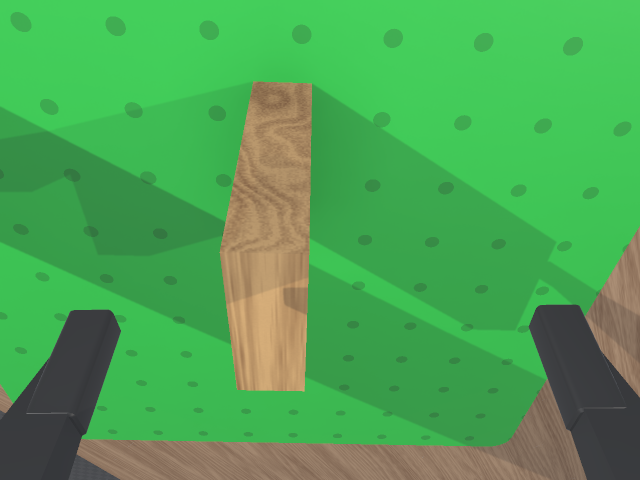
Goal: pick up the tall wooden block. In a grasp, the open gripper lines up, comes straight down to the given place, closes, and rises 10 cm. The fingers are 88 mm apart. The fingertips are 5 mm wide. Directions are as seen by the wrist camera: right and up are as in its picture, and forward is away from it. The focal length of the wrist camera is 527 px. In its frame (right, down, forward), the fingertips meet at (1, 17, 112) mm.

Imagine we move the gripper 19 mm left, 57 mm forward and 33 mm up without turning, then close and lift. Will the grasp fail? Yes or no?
No

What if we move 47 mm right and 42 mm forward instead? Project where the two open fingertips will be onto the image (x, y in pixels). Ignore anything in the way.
(334, 298) and (635, 295)
